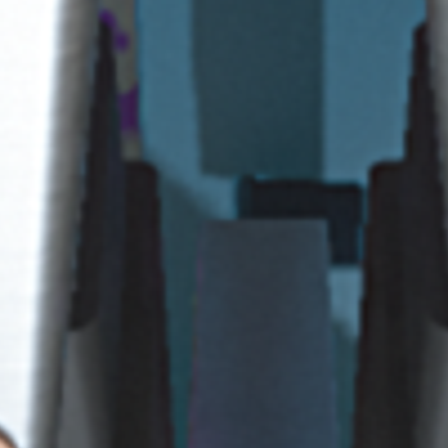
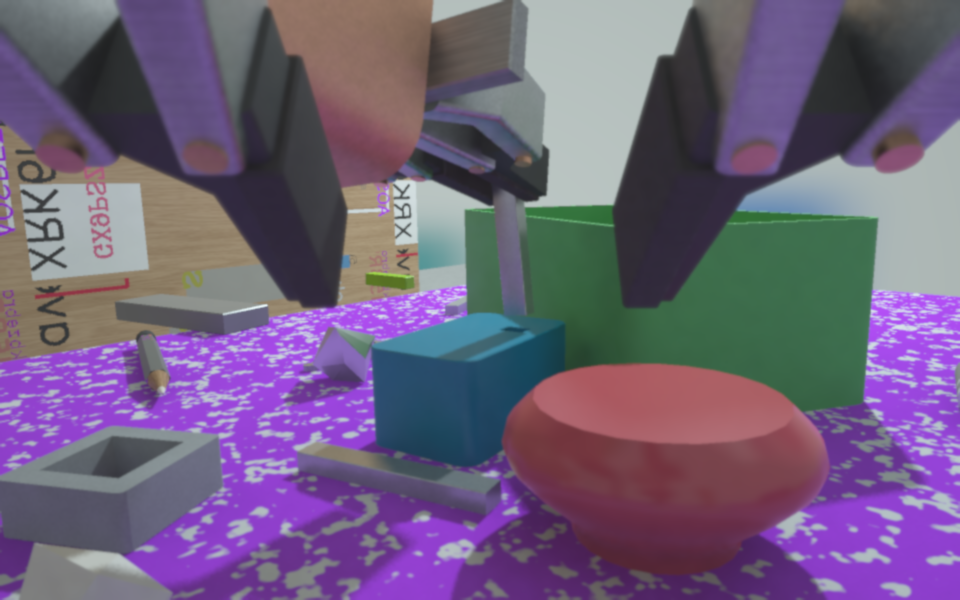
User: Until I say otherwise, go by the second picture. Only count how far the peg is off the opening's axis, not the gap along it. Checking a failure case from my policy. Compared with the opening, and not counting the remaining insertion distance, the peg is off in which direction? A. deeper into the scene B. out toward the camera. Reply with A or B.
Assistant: B
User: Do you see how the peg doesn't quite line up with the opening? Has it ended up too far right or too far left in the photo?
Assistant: It's ended up too far right.
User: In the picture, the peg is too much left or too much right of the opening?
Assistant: Too much right
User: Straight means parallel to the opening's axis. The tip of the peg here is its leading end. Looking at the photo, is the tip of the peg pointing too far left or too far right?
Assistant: It's pointing too far right.
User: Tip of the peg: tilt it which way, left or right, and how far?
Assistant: 5° to the left
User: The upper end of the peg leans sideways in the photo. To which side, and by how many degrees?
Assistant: Left, 5°
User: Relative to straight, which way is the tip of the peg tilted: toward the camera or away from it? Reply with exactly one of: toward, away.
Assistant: toward
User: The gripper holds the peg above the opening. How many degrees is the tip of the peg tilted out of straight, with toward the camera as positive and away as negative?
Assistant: +2°
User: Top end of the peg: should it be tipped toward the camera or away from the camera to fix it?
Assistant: toward
